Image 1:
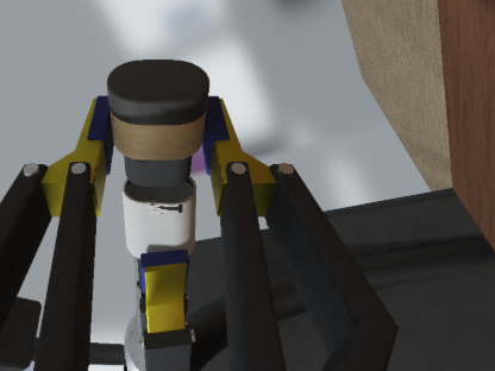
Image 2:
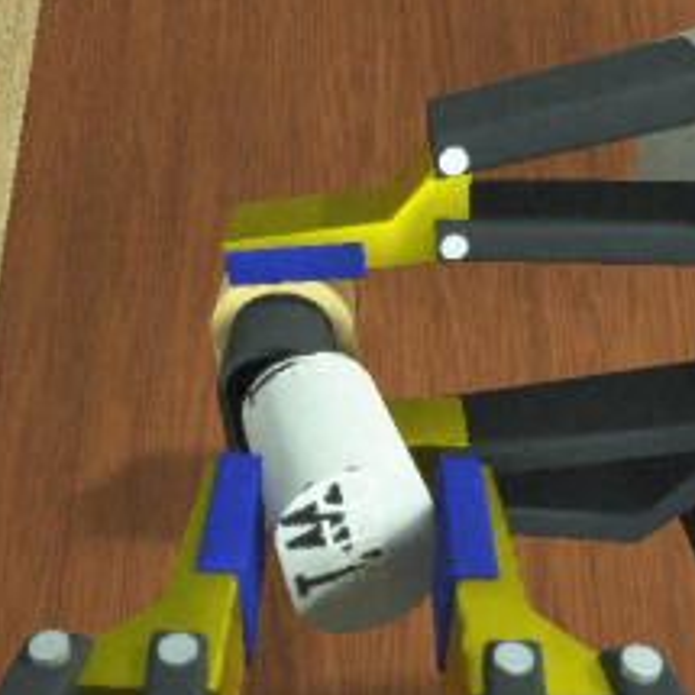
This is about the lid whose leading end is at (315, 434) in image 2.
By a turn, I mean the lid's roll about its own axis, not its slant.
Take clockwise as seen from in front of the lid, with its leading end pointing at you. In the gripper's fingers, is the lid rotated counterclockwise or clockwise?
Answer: Clockwise

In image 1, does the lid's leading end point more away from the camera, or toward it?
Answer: Toward
